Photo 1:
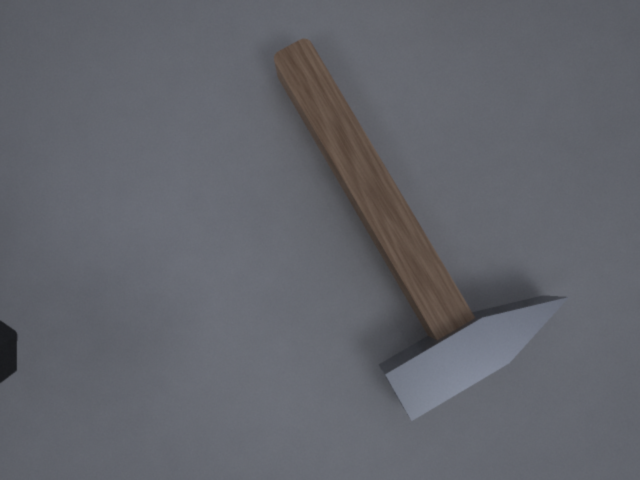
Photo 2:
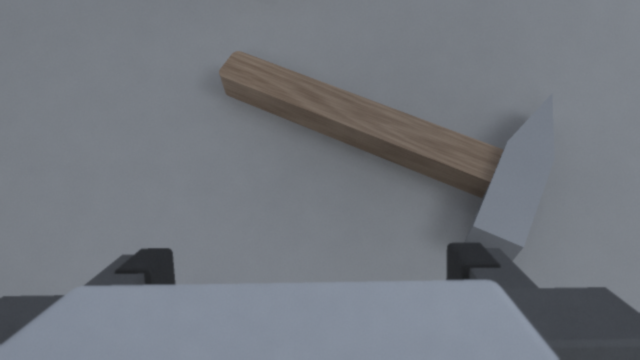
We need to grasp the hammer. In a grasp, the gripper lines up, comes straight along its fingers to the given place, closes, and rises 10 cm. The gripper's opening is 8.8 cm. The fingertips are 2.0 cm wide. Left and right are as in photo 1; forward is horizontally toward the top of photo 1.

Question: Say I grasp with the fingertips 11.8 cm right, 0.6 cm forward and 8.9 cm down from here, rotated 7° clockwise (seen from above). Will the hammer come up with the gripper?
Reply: Yes.
